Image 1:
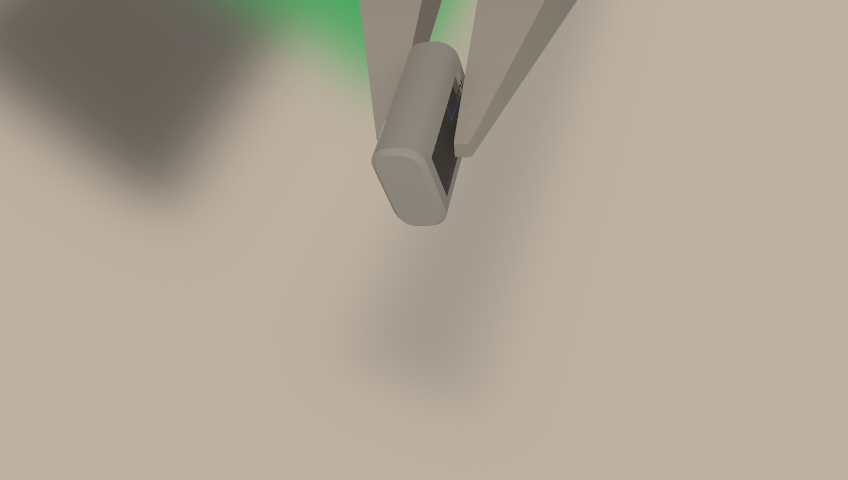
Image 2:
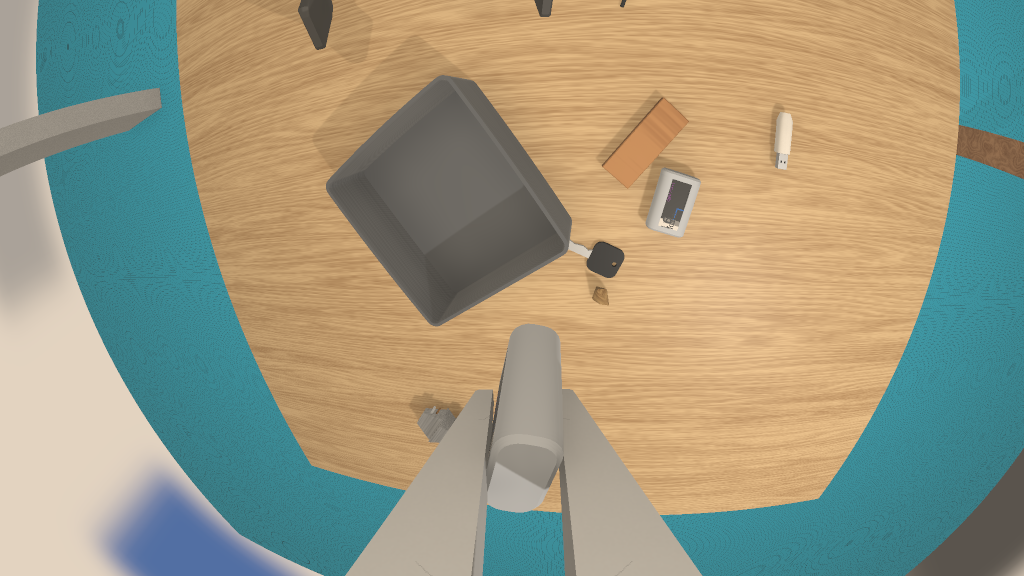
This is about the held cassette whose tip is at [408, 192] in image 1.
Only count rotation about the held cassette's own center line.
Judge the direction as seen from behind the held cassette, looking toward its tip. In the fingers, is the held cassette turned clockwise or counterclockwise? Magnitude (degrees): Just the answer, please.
clockwise, 12°
